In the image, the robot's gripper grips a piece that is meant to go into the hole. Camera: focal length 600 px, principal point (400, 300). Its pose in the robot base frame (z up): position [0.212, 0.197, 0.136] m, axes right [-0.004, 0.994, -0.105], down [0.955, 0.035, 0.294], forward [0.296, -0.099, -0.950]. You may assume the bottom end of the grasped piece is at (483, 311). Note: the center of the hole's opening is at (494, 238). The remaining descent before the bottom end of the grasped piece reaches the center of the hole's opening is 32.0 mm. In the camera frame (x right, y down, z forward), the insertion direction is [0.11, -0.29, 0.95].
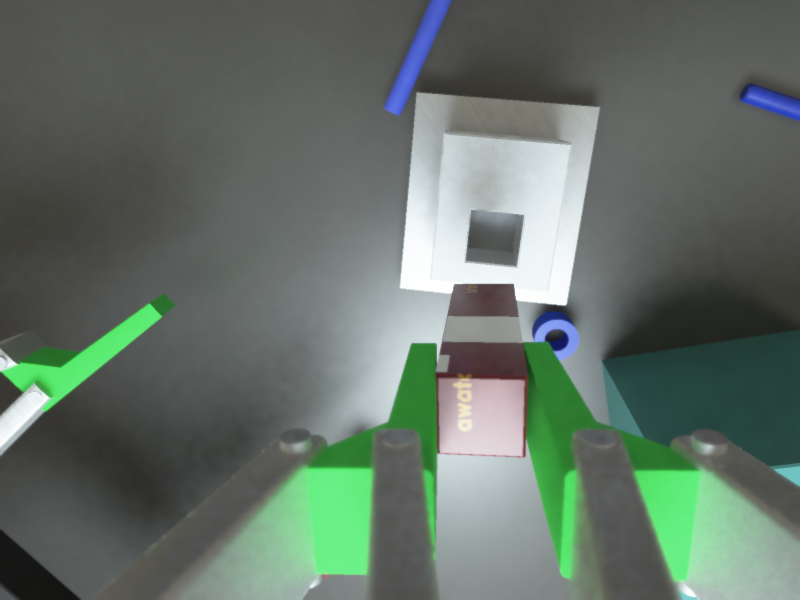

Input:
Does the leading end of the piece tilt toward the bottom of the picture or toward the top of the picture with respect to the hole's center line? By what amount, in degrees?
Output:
0 deg
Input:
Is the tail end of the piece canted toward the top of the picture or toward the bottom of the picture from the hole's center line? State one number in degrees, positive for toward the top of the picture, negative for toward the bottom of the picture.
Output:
0
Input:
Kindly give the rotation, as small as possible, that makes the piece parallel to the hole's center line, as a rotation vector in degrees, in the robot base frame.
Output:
[-2, 0, 0]
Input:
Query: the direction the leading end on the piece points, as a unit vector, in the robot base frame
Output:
[0.00, 0.04, -1.00]
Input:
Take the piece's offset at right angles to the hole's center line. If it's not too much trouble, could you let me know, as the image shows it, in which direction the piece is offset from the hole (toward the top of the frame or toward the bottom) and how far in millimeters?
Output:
Toward the bottom of the frame, 15.3 mm
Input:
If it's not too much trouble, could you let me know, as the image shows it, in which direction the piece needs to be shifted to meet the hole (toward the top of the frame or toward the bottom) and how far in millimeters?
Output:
Toward the top of the frame, 15.3 mm
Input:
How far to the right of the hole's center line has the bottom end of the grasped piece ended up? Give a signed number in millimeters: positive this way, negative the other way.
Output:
-3.9
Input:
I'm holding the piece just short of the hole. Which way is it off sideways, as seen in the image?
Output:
Left.
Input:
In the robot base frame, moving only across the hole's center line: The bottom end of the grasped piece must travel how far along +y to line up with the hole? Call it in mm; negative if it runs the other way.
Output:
3.8
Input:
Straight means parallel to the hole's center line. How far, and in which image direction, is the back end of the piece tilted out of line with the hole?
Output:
2° to the left
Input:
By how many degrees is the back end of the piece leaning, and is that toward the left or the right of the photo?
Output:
2°, toward the left.
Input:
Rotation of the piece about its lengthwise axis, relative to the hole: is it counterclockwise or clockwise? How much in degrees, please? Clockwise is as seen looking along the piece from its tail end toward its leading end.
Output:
7 deg counterclockwise
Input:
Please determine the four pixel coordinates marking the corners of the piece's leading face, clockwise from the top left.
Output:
(456, 285), (511, 285), (510, 336), (456, 336)
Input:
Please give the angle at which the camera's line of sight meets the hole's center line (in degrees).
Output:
12
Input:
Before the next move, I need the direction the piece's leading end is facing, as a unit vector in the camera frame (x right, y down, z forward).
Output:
[0.14, -0.29, 0.95]
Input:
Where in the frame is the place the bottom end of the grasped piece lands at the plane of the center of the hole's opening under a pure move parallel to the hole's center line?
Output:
(481, 282)
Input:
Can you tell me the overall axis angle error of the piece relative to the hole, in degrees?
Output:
2
